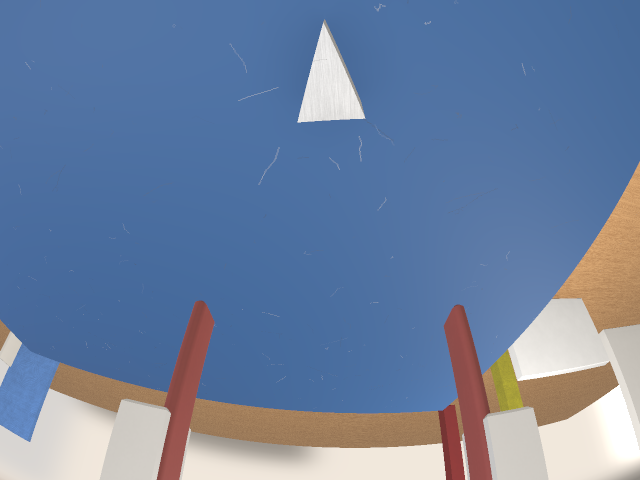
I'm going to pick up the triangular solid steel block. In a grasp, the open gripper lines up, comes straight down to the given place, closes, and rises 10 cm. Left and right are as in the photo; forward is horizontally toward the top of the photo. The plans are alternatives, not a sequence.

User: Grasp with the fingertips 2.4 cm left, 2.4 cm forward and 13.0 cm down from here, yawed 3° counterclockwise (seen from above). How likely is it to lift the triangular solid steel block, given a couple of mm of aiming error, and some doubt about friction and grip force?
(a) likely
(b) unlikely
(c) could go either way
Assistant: c

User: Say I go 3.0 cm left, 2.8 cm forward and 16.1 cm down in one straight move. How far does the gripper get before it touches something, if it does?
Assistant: About 11.8 cm

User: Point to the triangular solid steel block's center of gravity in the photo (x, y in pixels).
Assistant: (329, 81)

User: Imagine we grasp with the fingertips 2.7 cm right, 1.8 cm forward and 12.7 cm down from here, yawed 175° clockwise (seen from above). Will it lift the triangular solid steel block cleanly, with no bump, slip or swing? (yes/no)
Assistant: no

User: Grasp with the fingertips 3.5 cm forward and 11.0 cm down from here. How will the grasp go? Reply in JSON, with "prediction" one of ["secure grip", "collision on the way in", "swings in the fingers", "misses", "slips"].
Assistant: {"prediction": "misses"}

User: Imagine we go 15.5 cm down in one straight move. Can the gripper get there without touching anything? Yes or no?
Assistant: No

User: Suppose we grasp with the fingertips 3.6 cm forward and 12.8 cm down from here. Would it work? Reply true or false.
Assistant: true

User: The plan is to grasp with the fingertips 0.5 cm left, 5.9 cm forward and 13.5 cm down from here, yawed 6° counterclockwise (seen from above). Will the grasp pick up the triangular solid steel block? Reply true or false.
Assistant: true

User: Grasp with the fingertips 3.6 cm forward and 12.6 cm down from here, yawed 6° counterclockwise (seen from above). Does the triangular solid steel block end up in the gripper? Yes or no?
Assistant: Yes

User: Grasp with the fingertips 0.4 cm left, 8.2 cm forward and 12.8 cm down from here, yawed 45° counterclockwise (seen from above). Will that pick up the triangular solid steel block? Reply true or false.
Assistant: false

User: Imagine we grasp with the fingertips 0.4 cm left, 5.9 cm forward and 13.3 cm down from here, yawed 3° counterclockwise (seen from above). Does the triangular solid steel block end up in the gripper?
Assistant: Yes.

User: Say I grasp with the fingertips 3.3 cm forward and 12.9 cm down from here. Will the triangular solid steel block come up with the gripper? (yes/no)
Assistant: yes

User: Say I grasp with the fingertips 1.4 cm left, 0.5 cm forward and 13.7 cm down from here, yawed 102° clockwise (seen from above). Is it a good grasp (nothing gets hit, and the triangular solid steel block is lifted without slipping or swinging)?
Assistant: No
